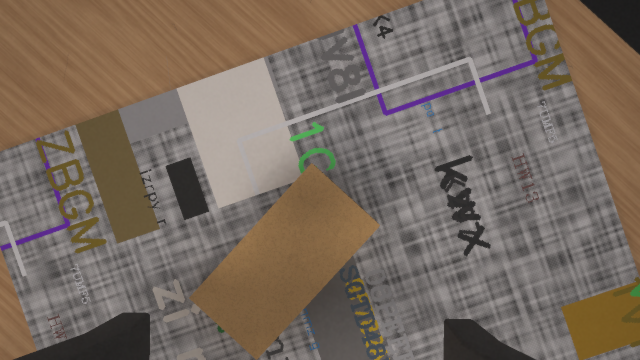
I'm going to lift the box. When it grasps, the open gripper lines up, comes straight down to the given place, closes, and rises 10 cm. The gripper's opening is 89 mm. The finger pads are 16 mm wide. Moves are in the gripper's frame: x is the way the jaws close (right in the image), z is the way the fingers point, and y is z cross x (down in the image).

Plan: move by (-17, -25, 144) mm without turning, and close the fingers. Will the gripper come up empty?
Yes
